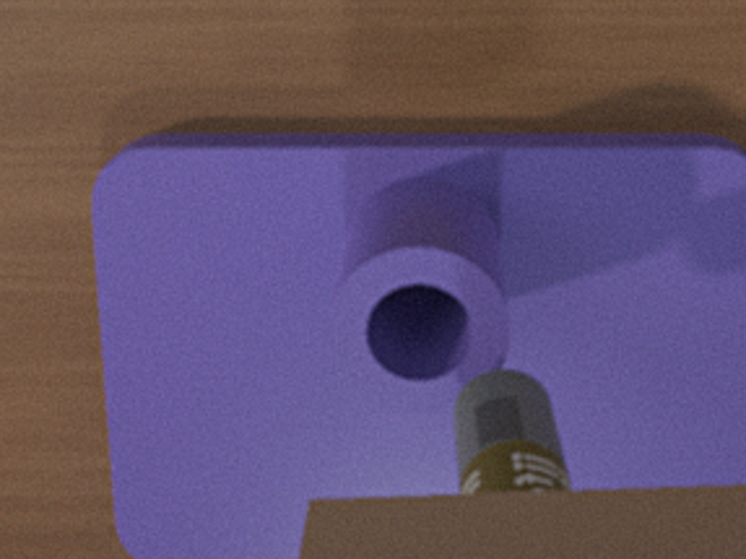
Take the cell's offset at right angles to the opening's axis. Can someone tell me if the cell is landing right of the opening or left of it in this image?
It's landing right of it.

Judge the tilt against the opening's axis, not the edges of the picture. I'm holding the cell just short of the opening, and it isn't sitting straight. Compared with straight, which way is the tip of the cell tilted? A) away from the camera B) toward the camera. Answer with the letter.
B

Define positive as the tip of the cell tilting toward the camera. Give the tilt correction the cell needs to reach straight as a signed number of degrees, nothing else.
-3

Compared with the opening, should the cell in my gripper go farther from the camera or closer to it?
It should go closer to the camera.

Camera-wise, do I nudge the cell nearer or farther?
nearer
